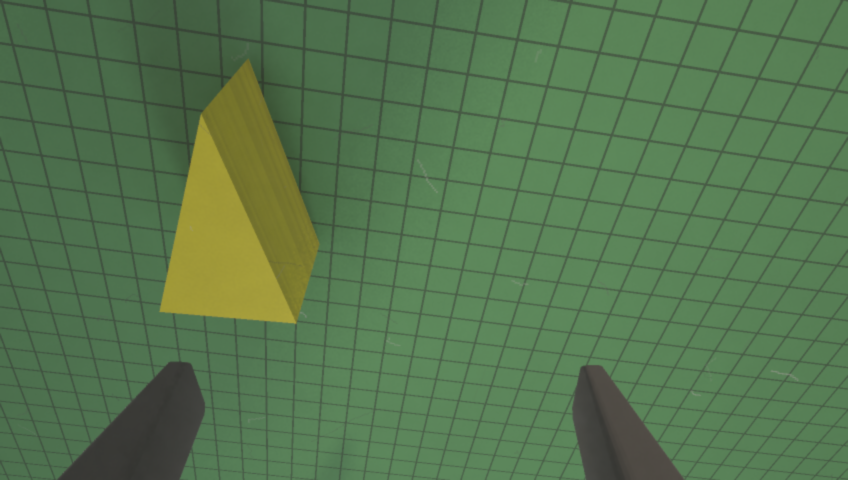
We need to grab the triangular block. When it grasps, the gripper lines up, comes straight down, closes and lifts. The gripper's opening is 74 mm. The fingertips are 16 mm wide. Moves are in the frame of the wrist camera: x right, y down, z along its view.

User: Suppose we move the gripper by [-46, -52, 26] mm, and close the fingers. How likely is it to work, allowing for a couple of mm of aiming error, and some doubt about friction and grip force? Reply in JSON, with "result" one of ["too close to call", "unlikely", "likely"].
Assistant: {"result": "too close to call"}

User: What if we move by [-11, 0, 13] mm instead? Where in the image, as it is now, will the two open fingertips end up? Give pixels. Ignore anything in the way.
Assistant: [173, 369] and [511, 372]

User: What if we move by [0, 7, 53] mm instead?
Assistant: [270, 363] and [527, 365]

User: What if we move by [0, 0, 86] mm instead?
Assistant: [295, 322] and [510, 324]

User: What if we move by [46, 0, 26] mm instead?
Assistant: [431, 358] and [741, 360]
